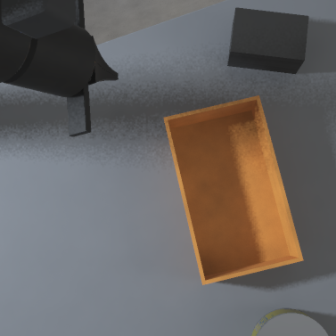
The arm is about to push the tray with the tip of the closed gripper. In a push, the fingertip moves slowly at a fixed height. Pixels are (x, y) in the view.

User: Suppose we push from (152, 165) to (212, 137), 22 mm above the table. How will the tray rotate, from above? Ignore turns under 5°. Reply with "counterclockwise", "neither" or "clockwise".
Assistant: clockwise
